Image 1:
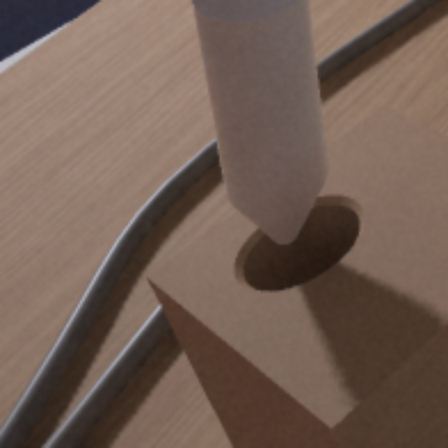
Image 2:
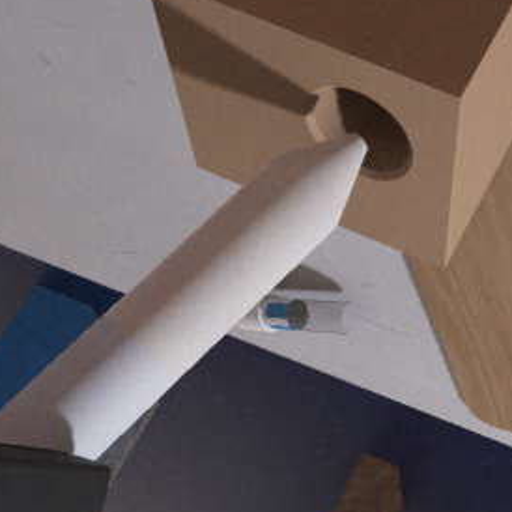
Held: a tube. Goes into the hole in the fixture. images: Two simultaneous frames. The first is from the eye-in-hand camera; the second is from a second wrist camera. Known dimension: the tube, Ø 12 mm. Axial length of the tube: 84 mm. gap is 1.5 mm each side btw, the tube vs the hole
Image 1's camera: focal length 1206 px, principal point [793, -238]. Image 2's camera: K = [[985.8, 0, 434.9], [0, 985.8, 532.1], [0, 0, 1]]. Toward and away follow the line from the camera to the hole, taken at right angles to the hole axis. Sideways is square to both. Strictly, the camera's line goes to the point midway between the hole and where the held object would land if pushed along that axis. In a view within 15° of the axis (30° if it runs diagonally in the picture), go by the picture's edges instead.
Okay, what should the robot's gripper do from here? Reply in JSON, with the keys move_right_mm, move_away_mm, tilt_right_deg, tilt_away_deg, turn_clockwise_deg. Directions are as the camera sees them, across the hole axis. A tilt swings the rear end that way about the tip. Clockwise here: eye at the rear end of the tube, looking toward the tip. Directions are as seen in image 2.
{"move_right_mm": -0.5, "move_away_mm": 1.2, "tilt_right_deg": 15, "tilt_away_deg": -11, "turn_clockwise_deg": 0}
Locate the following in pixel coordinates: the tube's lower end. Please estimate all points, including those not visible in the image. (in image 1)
[285, 234]
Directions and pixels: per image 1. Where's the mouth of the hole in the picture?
[300, 241]
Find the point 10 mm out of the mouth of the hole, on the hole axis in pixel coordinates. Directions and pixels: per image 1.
[274, 181]
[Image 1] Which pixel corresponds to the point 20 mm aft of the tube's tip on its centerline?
[269, 124]
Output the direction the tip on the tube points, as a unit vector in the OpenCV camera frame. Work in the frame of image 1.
[-0.11, 0.86, 0.49]
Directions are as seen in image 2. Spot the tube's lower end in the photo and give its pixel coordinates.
[359, 141]
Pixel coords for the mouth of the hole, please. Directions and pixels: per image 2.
[358, 135]
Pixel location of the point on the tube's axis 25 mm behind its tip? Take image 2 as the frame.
[230, 263]
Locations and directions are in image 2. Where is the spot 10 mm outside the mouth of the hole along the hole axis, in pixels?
[326, 189]
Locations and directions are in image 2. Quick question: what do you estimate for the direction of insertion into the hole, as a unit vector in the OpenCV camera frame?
[0.41, -0.86, 0.31]
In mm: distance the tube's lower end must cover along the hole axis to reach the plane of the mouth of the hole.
2 mm
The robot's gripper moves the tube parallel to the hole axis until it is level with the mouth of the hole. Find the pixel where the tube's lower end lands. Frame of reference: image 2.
[364, 133]
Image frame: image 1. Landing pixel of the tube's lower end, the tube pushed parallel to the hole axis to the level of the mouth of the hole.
[290, 244]
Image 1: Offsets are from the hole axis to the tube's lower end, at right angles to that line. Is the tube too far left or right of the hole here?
left
